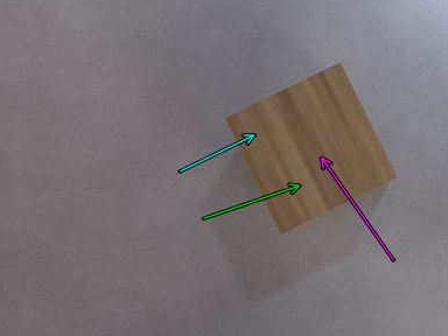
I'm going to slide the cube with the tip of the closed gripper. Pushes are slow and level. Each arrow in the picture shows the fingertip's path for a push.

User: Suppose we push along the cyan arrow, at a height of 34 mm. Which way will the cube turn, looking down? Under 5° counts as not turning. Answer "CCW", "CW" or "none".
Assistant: CW
